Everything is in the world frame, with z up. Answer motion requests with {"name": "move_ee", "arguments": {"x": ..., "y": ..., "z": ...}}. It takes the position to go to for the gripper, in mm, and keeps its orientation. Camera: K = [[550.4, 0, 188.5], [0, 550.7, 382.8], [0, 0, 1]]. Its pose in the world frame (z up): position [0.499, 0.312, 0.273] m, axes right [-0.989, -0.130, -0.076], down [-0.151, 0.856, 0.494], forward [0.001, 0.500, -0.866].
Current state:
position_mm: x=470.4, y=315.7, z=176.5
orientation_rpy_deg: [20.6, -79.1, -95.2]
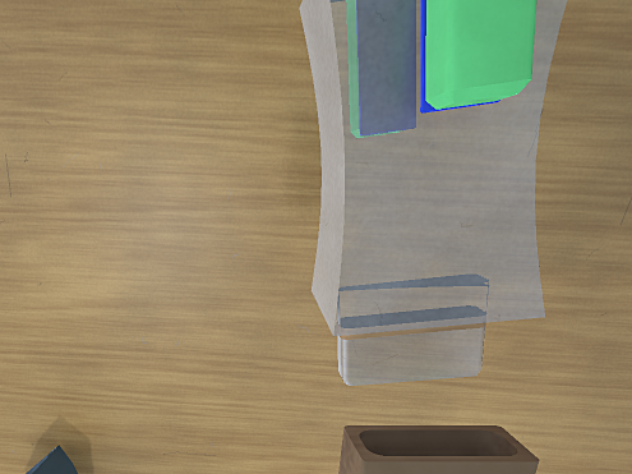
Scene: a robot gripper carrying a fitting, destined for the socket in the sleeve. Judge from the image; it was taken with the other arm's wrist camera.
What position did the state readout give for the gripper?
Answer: x=470.4, y=315.7, z=176.5
